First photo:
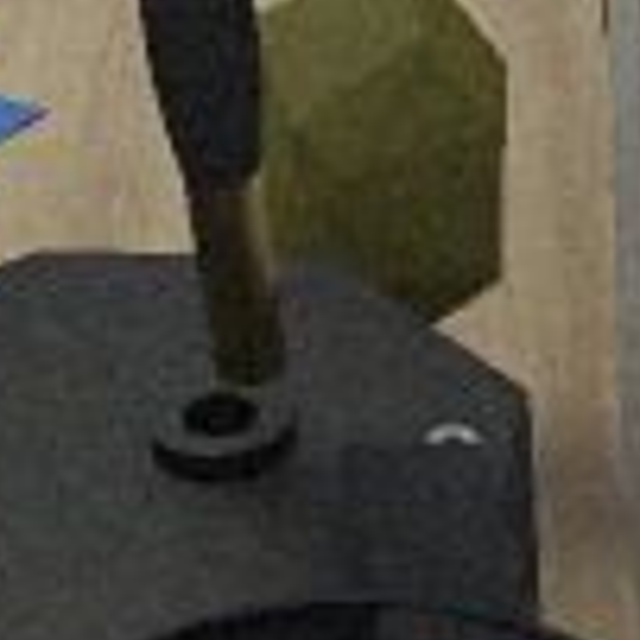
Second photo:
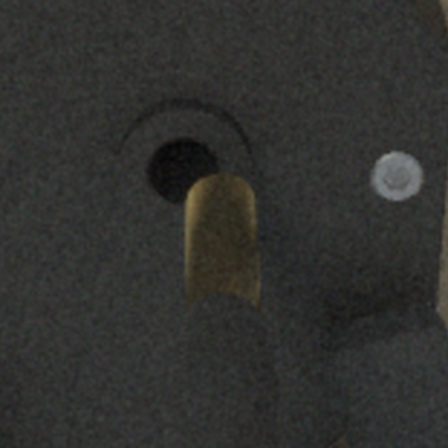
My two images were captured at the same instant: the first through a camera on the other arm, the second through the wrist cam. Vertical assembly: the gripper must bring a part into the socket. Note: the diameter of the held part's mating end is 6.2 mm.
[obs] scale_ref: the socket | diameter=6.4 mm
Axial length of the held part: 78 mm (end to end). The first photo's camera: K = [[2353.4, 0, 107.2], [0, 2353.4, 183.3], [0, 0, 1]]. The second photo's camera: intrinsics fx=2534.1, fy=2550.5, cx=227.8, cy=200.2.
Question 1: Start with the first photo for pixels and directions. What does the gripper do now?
Swing the part's back end 9 degrees away from the camera, pivoting on its tip. Shift the part 3.1 mm left and 1.6 mm away from the camera. Then slide it straight in.
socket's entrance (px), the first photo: (219, 413)
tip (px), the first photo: (250, 363)
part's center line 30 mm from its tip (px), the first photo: (205, 63)
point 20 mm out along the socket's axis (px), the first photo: (194, 205)
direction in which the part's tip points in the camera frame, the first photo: [0.15, 0.80, 0.59]
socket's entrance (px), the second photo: (184, 173)
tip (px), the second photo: (221, 202)
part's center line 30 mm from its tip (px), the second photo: (224, 389)
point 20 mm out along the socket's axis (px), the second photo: (180, 253)
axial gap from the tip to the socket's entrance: 5.6 mm
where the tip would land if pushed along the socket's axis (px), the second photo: (221, 181)
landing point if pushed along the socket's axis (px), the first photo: (257, 419)
